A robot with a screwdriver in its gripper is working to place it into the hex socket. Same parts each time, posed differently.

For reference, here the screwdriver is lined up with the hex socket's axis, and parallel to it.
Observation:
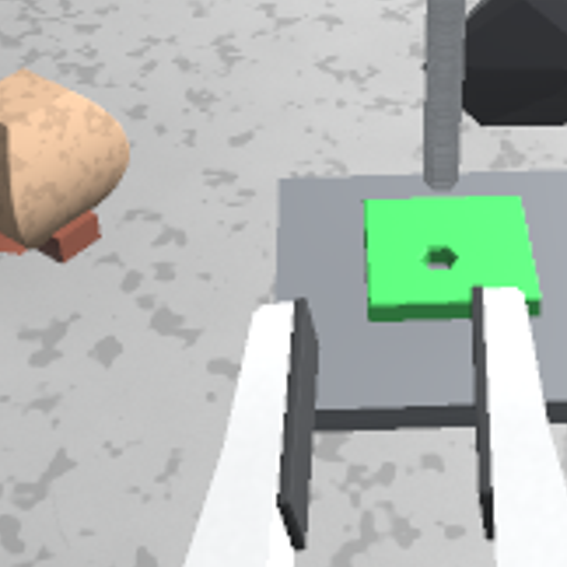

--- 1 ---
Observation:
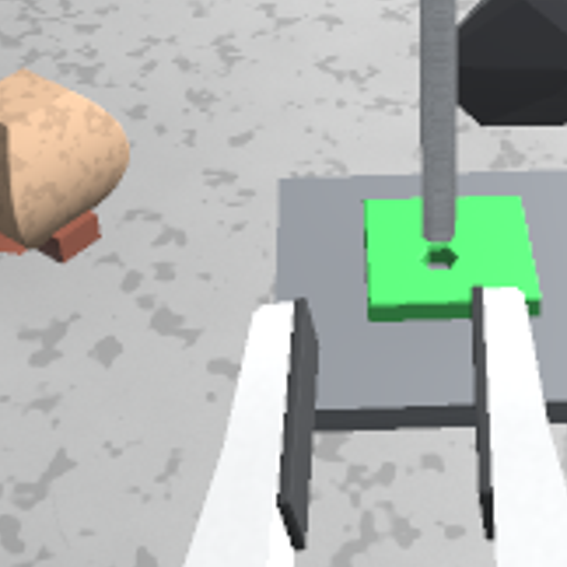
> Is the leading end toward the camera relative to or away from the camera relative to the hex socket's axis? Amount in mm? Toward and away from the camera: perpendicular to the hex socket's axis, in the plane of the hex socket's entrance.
0.0 mm

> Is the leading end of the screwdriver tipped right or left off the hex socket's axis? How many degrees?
2 deg right

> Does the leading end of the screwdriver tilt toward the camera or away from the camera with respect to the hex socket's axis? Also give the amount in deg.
17 deg toward

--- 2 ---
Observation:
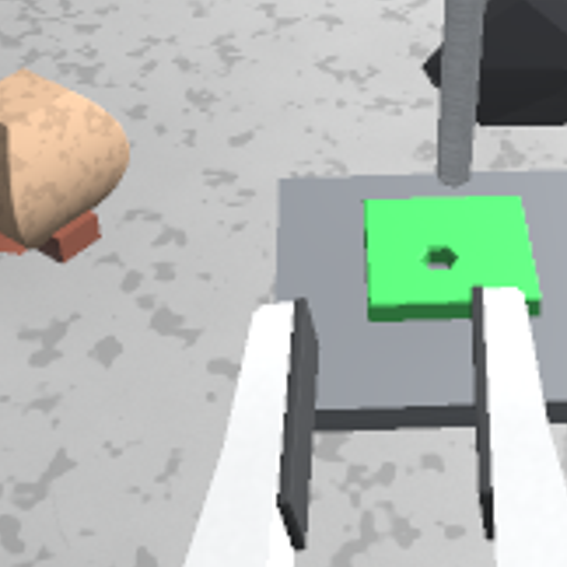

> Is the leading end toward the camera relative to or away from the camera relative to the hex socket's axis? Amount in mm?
1.1 mm away

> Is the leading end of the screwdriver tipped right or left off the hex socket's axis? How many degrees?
1 deg left

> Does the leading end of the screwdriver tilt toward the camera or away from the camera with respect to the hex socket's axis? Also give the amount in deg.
1 deg away

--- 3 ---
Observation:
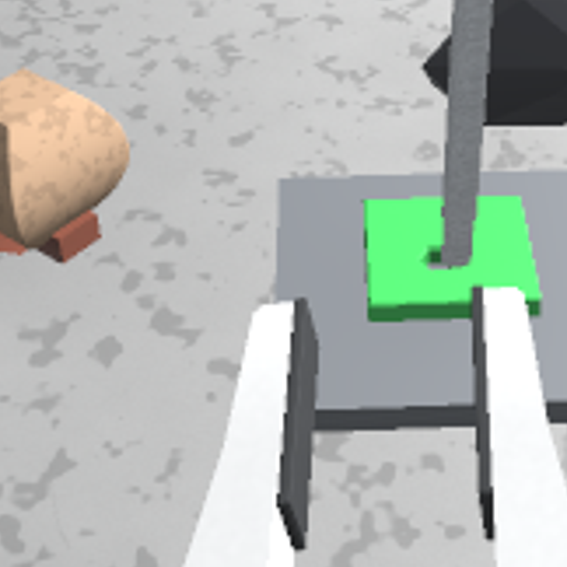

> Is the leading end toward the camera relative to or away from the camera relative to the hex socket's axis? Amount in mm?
1.6 mm toward

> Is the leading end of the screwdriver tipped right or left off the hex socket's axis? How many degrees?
1 deg left

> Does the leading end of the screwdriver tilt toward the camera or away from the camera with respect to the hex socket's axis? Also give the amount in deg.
3 deg toward
